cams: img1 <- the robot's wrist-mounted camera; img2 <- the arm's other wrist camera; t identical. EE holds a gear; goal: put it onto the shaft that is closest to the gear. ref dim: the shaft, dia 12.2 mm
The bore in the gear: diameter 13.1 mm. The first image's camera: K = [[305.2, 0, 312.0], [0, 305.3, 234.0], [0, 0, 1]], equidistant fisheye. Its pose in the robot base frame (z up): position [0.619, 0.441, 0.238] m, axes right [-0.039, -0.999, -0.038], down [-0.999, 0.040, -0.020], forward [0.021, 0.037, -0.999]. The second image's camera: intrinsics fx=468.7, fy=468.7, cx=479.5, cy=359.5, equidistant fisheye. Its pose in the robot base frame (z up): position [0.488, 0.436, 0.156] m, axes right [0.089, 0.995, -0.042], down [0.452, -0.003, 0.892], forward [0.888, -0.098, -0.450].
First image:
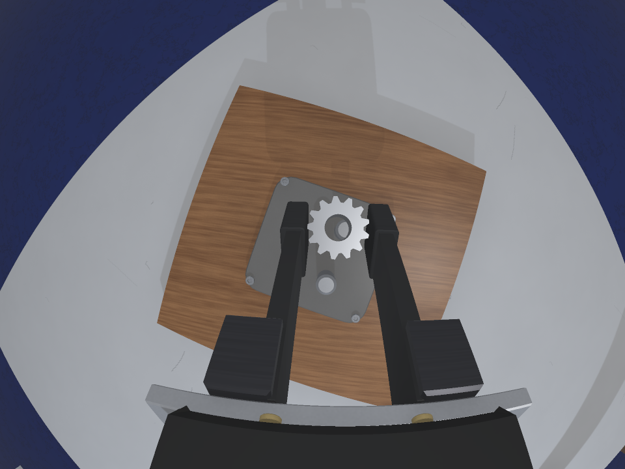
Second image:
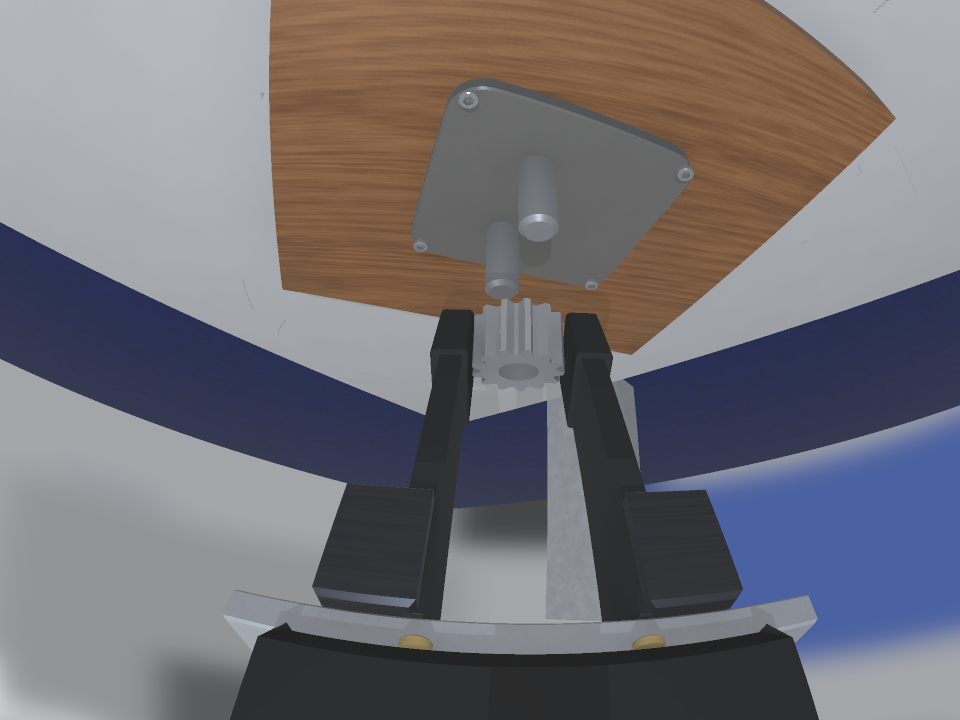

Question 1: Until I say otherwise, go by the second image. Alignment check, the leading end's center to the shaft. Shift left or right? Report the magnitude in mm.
Left, 6.0 mm
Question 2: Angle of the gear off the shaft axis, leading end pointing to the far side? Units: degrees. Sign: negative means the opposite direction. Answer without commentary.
0
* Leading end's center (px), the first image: (336, 229)
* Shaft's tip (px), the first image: (345, 229)
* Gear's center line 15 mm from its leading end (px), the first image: (337, 227)
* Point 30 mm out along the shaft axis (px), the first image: (350, 227)
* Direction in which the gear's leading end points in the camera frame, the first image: [0.04, 0.02, 1.00]
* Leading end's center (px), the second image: (518, 323)
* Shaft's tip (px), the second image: (501, 292)
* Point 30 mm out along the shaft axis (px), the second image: (500, 369)
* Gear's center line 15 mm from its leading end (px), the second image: (518, 362)
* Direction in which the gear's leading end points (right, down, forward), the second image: [0.04, -0.89, 0.45]
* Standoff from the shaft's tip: 12.6 mm
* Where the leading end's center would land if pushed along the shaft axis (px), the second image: (518, 292)
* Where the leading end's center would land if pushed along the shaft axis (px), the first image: (335, 229)
